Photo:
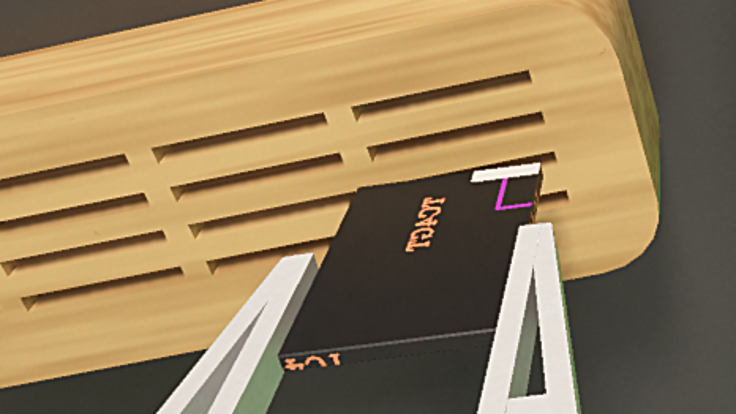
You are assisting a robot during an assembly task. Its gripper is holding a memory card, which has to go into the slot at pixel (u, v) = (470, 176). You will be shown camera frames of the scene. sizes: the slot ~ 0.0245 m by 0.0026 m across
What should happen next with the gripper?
Twist the memory card 4 deg counterclockwise, as seen from its rear end. Shift the memory card 2.2 mm right and 3.4 mm farther from the camera. Then push it straight in.
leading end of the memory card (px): [450, 181]
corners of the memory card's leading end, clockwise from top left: [358, 186], [540, 162], [543, 176], [362, 199]
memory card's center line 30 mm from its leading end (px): [397, 337]
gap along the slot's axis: 7.3 mm
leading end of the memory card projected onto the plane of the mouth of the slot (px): [460, 151]
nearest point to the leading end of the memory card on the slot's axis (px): [461, 207]
